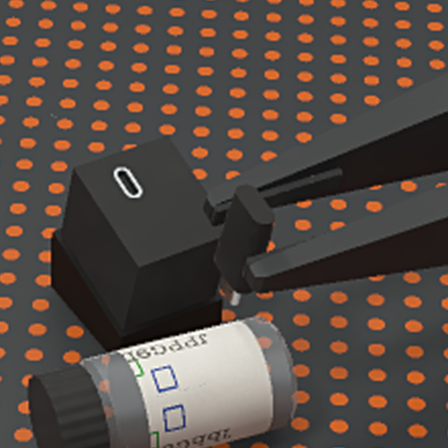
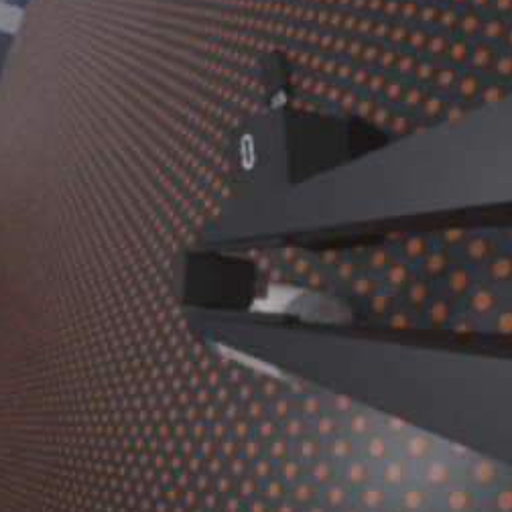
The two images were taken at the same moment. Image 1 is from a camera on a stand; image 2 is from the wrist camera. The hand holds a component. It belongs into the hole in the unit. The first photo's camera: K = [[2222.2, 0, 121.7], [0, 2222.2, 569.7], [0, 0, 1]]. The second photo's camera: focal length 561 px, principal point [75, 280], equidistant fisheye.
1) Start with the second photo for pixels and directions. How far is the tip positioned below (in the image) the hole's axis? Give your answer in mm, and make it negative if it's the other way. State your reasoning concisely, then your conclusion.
Tip at [265, 287], hole at [247, 151]
Gap along the axis ≈ 0.6 mm
Pushed straight in, it lands at [267, 287]
Its miss has a component of 134.3 px toward the bottom of the picture
Scale that way ≈ 3.38 px/mm
Offset = 134.3 / 3.38 = 39.7 mm
Answer: +39.7
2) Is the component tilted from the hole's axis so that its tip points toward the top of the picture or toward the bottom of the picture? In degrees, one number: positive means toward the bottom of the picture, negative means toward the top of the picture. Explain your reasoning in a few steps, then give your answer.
Tip at [265, 287]
30 mm back along its center line: [182, 276]
If it were straight, that would be at [177, 287]
The difference has a component of 12.2 px toward the top of the picture
At about 3.83 px/mm, that's 12.2 / 3.83 = 3.2 mm
Its tail end leans asin(3.2 / 30) = 6° that way, so its tip points toward the bottom of the picture
Answer: +6
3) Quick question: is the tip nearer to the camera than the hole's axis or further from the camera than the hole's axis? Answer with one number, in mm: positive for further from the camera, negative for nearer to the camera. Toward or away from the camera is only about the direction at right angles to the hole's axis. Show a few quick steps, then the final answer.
The second photo: tip at [265, 287], hole at [247, 151]
The first photo: tip at [228, 294], hole at [127, 182]
Let g be the gap along the axis, d the offset away from the second photo's camera, and s the offset downward in the second photo
s ≈ 39.7 mm
In the second photo it looks -11.0 mm out along the axis: 0.8 g + 0.59 d - 0.08 s = -11.0
In the first photo it looks 30.9 mm across the axis (right is positive): -0.88 d + 0.48 s = 30.9
Solving: g = 0.1 mm, d = -13.5 mm
Answer: -13.5
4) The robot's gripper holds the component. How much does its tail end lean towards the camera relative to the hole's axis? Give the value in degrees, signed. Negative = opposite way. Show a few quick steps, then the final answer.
Tip at [265, 287]
30 mm back along its center line: [182, 276]
If it were straight, that would be at [177, 287]
The difference has a component of 3.8 px nearer to the camera
At about 2.02 px/mm, that's 3.8 / 2.02 = 1.9 mm
Its tail end leans asin(1.9 / 30) = 4° that way, so its tip points further from the camera
Answer: +4
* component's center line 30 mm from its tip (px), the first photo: [253, 208]
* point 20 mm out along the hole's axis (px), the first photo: [139, 131]
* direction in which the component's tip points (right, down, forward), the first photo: [-0.17, 0.59, 0.79]
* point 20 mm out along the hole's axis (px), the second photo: [192, 143]
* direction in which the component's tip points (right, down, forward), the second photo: [0.91, 0.10, 0.41]
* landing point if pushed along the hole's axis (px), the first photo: [228, 295]
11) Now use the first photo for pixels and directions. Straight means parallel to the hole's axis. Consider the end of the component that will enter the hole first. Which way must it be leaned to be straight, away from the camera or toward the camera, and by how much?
Away from the camera, 7°
